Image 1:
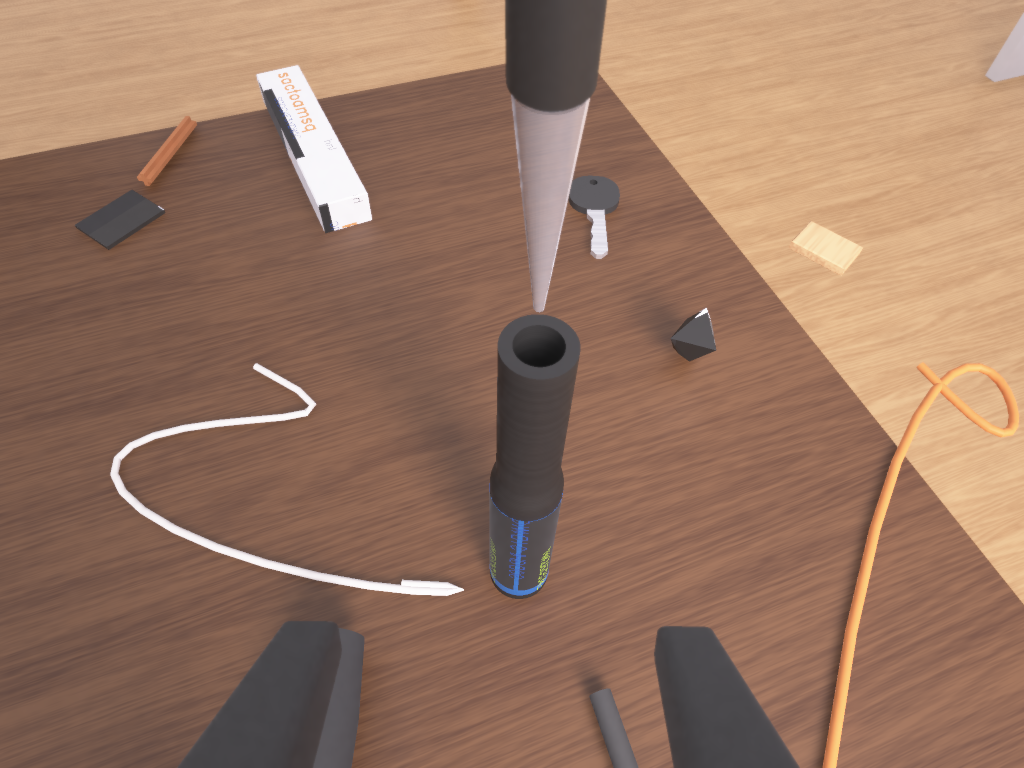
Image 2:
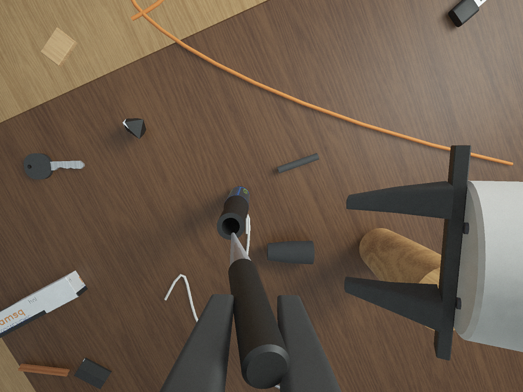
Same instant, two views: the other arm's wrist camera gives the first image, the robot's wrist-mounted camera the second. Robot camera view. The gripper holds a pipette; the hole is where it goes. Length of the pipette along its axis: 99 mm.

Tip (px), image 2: [233, 234]
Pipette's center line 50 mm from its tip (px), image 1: [551, 71]
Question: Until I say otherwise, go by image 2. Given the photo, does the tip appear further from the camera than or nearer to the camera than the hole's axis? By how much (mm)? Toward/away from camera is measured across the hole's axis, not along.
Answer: Further, 0.1 mm
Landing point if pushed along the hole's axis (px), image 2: [234, 227]
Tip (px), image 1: [538, 307]
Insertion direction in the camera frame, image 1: [-0.02, 0.58, 0.82]
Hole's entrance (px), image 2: [230, 226]
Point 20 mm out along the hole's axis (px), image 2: [227, 236]
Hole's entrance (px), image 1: [539, 345]
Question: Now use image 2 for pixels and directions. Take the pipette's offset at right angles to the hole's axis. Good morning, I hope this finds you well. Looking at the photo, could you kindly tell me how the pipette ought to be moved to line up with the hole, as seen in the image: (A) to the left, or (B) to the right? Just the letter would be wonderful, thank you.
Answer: A
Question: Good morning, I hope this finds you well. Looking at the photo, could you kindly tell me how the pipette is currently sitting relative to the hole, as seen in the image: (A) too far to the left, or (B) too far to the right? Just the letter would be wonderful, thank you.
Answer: B
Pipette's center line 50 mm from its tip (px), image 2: [242, 273]
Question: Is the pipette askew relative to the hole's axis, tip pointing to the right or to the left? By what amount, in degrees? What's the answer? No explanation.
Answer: Left, 8°
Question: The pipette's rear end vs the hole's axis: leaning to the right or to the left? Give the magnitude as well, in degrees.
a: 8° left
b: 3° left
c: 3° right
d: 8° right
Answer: d
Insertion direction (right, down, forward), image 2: [-0.03, -0.15, 0.99]
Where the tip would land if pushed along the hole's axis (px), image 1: [534, 354]
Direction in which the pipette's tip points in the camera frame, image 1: [0.00, 0.46, 0.89]
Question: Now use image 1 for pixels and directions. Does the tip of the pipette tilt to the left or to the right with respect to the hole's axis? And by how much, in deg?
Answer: Right, 1°
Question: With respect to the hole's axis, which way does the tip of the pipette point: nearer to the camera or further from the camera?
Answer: Further
